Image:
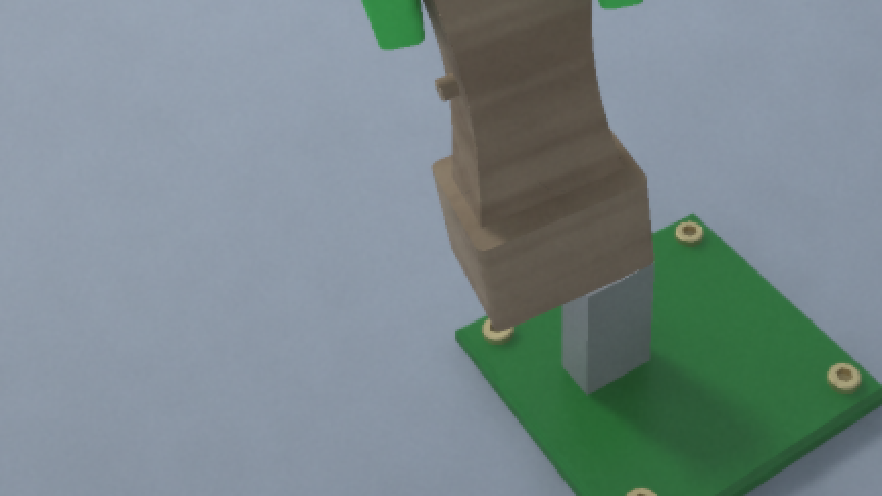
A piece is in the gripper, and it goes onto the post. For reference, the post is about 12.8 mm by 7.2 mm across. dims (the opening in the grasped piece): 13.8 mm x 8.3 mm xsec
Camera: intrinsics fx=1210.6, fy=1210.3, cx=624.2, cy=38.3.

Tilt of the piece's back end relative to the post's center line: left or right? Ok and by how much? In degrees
Left, 5.8°
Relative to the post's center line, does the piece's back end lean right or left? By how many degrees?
Left, 5.8°
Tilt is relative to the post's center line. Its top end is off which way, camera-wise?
Toward the camera.
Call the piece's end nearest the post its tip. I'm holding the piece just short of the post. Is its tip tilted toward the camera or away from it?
Away from the camera.
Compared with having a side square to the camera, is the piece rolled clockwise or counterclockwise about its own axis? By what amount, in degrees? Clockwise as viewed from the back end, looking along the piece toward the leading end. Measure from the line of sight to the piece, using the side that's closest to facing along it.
Counterclockwise, 16.9°
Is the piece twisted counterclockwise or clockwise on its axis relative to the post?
Clockwise
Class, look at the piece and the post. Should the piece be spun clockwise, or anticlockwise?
anticlockwise
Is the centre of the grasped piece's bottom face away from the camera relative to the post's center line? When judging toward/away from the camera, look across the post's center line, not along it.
No
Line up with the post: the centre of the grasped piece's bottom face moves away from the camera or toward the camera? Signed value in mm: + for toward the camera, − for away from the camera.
-14.9
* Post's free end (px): [608, 265]
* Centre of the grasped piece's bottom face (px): [551, 253]
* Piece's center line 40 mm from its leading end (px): [512, 26]
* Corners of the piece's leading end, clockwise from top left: [448, 244], [599, 181], [658, 263], [497, 335]
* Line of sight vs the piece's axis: 42.1°
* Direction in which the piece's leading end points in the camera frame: [0.08, 0.78, 0.62]
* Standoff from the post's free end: 17.4 mm
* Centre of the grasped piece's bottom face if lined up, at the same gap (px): [610, 182]
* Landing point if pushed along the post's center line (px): [553, 339]
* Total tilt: 7.0°
